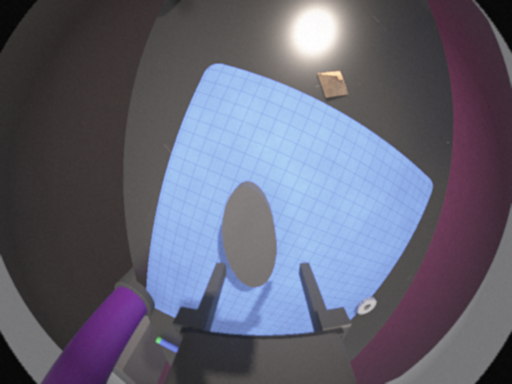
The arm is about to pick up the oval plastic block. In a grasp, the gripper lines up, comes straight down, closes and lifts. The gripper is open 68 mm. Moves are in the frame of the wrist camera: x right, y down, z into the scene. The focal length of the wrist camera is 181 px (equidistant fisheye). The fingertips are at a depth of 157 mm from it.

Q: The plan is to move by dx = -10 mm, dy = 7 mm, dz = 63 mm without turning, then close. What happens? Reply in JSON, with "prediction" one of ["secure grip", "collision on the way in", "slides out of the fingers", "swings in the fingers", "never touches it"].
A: {"prediction": "secure grip"}

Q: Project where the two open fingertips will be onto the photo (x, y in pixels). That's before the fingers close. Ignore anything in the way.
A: [226, 252] and [279, 253]

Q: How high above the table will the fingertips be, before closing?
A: 8 mm

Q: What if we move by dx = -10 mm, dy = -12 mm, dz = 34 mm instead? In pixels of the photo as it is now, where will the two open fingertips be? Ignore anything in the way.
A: [221, 245] and [283, 246]

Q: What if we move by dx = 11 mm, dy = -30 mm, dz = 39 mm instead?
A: [241, 228] and [302, 228]

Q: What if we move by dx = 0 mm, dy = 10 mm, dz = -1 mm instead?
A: [226, 277] and [298, 277]

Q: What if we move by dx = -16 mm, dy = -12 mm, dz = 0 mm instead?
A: [208, 255] and [282, 256]
